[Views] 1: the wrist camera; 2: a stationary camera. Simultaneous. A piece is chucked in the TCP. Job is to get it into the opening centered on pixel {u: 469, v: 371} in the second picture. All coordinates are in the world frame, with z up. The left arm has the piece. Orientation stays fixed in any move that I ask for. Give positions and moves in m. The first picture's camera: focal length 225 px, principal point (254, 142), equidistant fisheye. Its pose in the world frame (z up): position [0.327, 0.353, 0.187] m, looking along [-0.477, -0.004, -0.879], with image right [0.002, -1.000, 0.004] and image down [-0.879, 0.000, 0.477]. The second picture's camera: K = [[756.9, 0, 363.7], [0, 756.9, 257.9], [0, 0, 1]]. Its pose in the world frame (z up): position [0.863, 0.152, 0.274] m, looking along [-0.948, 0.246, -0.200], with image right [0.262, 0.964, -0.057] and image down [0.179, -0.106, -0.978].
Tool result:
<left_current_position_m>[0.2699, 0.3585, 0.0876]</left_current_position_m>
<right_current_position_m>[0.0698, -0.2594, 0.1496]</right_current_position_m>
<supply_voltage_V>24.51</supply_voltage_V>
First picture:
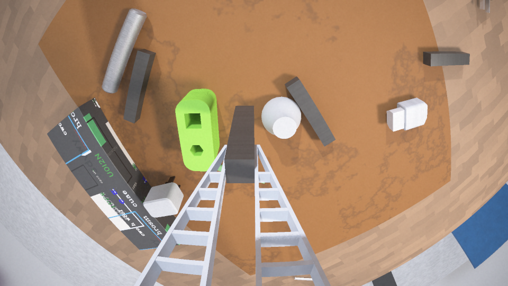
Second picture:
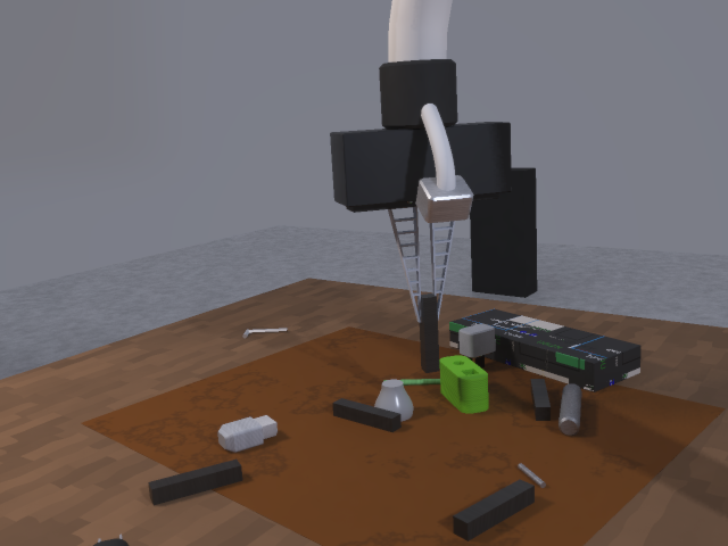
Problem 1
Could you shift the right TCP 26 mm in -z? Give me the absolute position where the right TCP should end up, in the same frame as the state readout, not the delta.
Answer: [0.0698, -0.2594, 0.1236]

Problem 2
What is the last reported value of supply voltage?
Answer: 24.51 V
